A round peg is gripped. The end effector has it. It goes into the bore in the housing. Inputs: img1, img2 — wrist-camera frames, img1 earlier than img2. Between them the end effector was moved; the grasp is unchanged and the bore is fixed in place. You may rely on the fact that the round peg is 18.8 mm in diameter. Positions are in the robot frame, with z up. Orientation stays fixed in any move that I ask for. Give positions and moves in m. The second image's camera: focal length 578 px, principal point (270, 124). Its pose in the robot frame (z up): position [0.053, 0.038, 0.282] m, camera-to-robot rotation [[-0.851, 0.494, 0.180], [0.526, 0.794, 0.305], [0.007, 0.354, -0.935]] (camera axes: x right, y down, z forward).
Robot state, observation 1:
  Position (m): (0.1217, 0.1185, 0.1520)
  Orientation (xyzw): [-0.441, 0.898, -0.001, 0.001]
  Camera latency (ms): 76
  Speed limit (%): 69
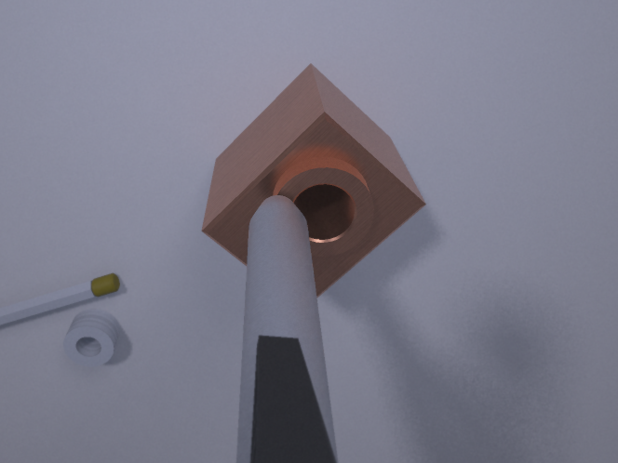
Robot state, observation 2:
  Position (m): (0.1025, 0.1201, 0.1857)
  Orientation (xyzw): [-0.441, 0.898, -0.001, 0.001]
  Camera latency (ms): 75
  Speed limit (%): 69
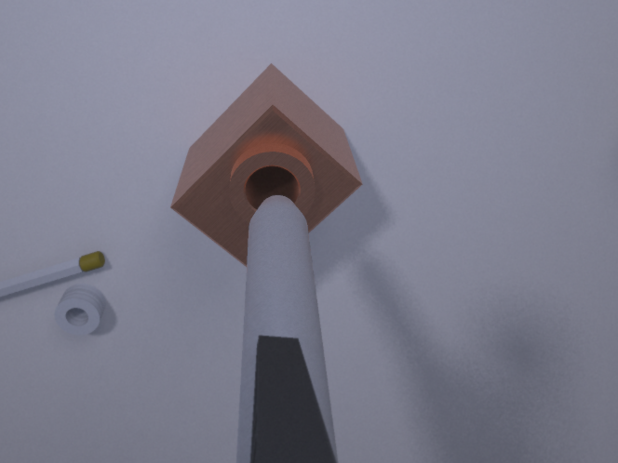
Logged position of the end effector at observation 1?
(0.1217, 0.1185, 0.1520)
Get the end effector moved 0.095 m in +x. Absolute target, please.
(0.1975, 0.1201, 0.1857)
